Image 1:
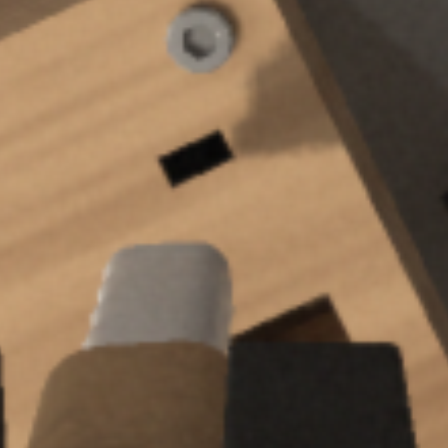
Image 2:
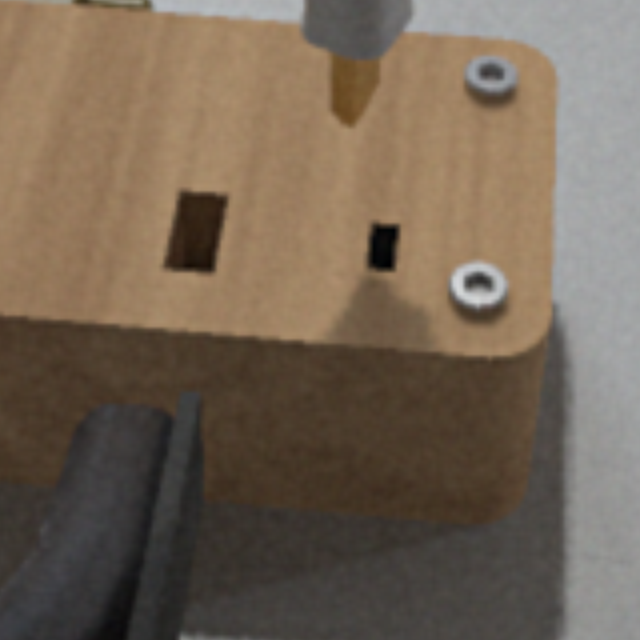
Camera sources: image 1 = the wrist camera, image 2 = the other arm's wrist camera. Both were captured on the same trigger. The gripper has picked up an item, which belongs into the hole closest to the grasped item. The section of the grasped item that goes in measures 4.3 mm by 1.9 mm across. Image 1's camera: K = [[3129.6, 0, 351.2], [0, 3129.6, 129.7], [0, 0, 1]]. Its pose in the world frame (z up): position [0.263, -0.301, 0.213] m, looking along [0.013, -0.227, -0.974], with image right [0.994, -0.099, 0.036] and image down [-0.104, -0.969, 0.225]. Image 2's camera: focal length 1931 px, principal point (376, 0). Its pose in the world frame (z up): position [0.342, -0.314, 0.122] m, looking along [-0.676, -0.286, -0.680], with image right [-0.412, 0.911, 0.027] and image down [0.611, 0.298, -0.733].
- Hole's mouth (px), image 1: (195, 158)
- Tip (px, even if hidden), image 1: (177, 252)
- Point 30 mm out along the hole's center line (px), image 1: (189, 280)
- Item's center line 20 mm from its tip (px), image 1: (158, 347)
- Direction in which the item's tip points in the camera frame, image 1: [0.00, -0.24, 0.97]
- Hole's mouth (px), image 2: (383, 247)
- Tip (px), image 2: (353, 118)
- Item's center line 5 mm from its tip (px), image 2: (355, 67)
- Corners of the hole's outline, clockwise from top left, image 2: (370, 222), (400, 224), (395, 272), (364, 270)
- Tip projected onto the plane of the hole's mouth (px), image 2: (351, 219)
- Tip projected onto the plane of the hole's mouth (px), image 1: (180, 208)
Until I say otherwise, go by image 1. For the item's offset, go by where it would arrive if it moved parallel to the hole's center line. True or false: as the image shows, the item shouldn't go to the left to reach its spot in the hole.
True
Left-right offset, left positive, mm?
1.1 mm
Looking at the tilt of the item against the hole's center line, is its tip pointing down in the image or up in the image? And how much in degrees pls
0.6° up
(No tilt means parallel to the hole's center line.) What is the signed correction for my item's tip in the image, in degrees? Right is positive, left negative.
-2.1°
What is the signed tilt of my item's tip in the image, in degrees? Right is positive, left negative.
2.1°
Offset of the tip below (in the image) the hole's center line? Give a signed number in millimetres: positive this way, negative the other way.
+3.5
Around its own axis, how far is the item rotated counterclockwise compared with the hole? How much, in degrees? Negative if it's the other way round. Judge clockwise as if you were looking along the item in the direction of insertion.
-21.2
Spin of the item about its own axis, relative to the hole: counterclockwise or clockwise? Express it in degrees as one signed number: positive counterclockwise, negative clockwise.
-21.2
